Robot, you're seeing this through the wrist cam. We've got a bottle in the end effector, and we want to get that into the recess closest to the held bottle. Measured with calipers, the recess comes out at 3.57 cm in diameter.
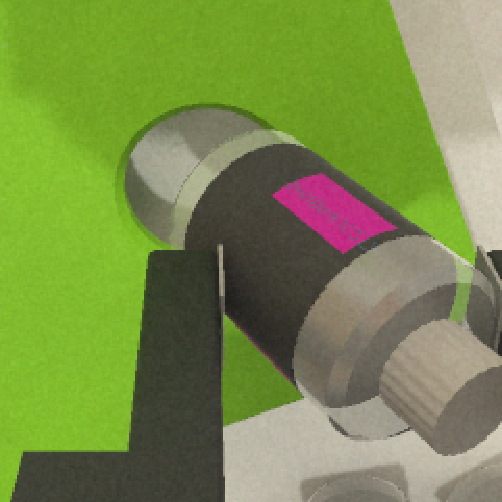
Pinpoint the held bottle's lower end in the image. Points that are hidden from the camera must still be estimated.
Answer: (239, 205)
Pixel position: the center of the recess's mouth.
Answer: (207, 192)
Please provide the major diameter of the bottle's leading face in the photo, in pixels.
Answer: 150
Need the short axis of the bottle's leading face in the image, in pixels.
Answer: 107
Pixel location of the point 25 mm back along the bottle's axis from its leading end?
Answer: (313, 270)
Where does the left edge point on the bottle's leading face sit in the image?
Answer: (173, 230)
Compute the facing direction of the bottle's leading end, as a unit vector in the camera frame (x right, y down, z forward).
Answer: [-0.50, -0.51, 0.70]
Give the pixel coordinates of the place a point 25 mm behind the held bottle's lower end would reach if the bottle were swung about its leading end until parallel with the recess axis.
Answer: (245, 271)
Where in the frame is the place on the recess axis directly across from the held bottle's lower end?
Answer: (208, 227)
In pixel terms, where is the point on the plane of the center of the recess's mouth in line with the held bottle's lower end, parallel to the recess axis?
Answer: (236, 171)
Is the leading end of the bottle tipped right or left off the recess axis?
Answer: left
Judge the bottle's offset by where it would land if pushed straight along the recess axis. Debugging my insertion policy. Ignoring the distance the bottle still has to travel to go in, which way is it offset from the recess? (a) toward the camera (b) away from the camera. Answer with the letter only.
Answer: a
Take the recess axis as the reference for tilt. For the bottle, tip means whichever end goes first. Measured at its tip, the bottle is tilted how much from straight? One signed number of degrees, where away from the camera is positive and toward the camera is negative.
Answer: -7°
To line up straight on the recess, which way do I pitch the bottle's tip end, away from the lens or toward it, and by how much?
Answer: Away from the lens, 7°
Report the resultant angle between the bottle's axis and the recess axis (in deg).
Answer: 30
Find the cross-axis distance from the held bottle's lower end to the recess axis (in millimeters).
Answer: 8
